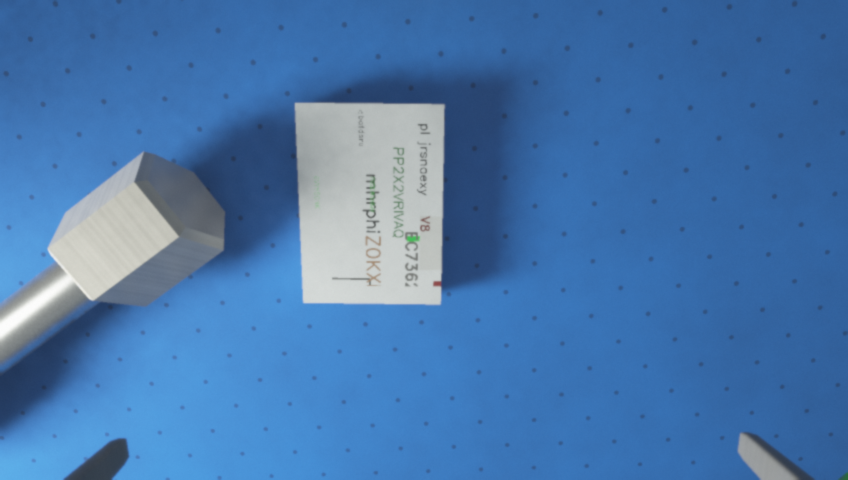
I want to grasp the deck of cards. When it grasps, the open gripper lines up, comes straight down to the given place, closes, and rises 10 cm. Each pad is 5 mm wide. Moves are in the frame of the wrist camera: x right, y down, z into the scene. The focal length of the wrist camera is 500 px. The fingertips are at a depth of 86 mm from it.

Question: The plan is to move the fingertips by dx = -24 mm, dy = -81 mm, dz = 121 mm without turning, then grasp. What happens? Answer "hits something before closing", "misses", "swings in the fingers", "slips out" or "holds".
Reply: holds

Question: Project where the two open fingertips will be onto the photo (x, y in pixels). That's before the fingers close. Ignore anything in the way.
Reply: [242, 130] and [496, 126]

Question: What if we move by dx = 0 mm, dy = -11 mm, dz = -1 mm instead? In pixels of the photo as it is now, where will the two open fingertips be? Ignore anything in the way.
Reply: [126, 384] and [741, 378]

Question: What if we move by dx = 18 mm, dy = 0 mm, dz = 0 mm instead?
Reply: [230, 448] and [842, 442]

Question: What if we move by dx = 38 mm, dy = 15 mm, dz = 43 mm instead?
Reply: [373, 435] and [780, 432]
